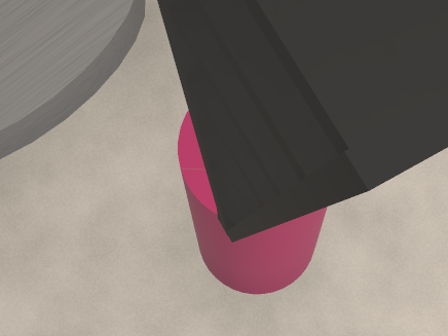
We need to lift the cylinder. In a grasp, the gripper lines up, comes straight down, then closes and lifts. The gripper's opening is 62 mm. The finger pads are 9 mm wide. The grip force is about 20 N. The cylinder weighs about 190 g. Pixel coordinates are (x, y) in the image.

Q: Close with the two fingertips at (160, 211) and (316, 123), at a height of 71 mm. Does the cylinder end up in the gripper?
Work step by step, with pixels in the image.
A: Way in: clear.
The fingers overlap it by 39 mm from their tips.
Width at the pads: 47 mm
Once gripped, the pads press on it about 10° from head-on.
Weight: about 190 g
Center of mass: (258, 198), 9 mm horizontally from the middle of where it's gripped
The pads can hold that.
Answer: Yes.
